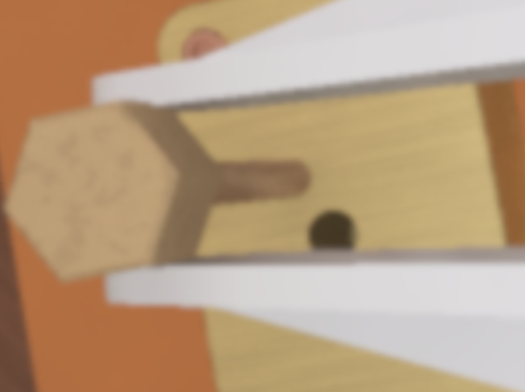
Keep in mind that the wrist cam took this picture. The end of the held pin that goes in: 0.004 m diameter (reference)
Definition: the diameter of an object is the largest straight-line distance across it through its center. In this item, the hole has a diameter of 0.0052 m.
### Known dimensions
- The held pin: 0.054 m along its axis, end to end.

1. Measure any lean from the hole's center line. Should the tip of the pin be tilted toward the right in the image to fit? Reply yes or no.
no
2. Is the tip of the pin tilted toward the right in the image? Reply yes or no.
yes
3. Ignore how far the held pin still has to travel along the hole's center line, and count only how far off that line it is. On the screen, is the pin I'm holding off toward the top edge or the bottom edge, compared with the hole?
top
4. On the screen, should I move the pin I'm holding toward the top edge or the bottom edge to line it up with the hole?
bottom
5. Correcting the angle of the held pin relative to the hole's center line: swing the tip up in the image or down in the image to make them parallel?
Down
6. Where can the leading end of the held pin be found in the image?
(292, 178)
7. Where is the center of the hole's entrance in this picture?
(332, 235)
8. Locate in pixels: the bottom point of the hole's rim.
(333, 260)
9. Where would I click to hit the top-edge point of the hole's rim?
(332, 209)
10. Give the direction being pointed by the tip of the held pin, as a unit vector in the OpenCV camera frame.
[0.46, -0.03, 0.89]
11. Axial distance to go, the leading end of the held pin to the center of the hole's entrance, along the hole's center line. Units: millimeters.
Can't tell exactly from nearly end-on: about 0 to 5 mm. A look from the side would help.
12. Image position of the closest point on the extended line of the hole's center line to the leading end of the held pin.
(331, 235)
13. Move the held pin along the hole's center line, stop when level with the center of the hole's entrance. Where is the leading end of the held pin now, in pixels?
(293, 178)
